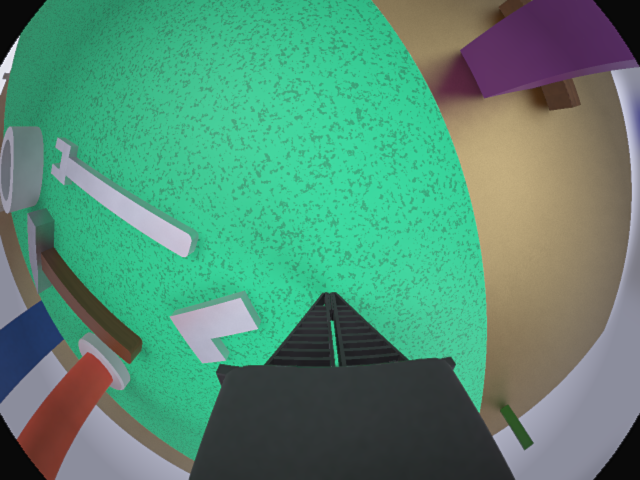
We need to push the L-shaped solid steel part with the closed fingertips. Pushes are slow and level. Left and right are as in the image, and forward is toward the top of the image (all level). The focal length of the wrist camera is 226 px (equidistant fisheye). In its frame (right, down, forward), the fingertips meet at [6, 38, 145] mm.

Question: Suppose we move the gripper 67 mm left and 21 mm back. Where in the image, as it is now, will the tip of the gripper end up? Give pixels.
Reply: [236, 320]

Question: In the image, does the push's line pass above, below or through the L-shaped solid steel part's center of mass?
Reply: Through it

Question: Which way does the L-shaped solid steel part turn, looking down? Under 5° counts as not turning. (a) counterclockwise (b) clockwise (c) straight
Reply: c

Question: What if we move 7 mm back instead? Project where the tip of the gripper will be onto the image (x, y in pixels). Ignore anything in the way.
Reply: [329, 306]

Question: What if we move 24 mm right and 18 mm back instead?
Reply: [362, 319]
